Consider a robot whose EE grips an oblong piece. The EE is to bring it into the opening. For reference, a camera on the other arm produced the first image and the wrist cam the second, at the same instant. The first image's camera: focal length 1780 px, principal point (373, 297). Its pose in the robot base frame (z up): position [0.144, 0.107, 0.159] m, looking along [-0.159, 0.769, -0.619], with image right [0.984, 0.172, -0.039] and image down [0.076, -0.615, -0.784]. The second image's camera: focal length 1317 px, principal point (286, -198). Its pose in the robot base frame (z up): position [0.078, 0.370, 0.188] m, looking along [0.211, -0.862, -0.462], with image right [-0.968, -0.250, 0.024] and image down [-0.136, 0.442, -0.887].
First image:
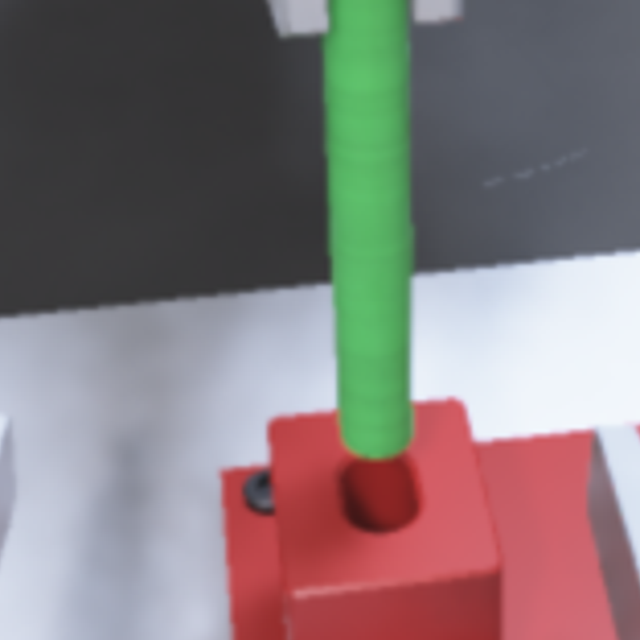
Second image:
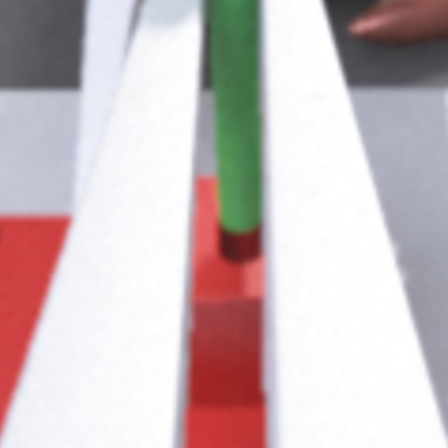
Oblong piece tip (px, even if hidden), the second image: (241, 204)
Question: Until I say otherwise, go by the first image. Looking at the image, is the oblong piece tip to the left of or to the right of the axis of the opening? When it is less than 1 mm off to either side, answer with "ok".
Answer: ok
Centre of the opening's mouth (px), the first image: (379, 488)
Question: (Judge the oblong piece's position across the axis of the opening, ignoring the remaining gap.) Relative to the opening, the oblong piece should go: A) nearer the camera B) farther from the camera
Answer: A
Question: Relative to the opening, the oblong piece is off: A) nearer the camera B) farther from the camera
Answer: B
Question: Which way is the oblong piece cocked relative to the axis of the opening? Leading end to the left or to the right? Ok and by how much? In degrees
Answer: Left, 1.2°
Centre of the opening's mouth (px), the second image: (241, 233)
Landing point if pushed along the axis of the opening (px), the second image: (240, 239)
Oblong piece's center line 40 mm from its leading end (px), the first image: (365, 39)
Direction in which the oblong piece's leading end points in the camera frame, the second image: [0.00, 0.84, 0.54]
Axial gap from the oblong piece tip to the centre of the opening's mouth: 7 mm
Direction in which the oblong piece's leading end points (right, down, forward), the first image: [0.02, 0.84, 0.55]
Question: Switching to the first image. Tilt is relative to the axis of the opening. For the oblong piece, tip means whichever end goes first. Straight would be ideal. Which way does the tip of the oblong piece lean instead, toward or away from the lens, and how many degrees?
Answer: Toward the lens, 4.9°
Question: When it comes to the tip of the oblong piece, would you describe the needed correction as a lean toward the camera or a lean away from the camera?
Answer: Away
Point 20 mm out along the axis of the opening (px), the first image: (370, 327)
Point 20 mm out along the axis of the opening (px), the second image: (242, 130)
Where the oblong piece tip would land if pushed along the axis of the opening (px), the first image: (378, 479)
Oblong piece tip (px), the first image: (375, 427)
